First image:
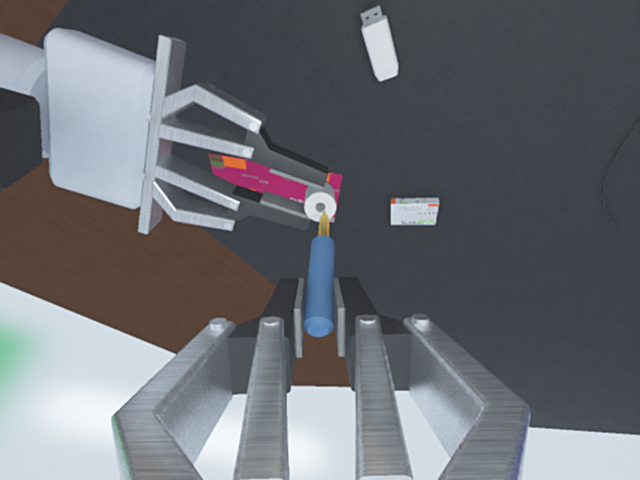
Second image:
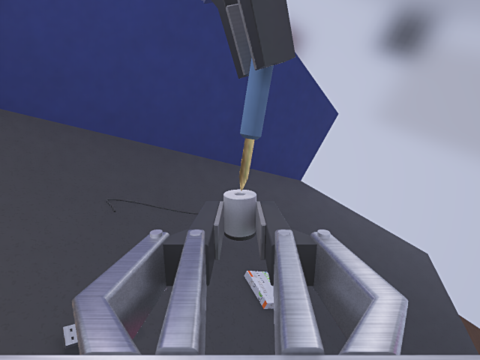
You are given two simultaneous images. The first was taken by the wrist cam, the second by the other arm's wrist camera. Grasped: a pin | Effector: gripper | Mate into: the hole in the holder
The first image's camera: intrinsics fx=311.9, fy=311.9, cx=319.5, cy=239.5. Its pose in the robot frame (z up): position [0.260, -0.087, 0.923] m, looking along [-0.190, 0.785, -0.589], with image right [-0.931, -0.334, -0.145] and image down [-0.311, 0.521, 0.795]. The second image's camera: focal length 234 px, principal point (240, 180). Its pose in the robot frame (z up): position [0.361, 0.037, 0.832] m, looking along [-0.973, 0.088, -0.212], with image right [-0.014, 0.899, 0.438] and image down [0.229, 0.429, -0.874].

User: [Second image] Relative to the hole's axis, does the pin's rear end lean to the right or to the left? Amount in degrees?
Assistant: Right, 9°
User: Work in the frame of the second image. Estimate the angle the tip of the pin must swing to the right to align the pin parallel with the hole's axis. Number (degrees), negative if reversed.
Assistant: +9
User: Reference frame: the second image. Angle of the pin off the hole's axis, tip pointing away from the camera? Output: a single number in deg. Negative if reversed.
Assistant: 0
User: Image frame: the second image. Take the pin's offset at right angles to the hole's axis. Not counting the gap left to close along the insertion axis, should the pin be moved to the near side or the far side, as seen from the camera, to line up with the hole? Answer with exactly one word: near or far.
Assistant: near
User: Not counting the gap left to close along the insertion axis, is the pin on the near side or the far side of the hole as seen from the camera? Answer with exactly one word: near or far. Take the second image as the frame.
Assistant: far
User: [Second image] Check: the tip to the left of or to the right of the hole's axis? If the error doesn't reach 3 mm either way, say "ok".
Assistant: ok
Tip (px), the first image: (324, 211)
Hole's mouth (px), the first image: (320, 207)
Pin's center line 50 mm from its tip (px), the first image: (321, 266)
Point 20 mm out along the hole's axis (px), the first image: (320, 222)
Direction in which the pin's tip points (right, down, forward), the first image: [0.04, -0.61, 0.79]
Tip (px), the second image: (241, 190)
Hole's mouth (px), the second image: (239, 193)
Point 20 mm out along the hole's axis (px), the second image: (239, 159)
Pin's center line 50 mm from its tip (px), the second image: (255, 103)
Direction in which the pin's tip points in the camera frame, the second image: [-0.16, 0.96, 0.23]
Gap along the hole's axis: 0.0010 m
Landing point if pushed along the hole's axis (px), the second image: (241, 192)
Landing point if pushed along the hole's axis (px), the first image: (324, 210)
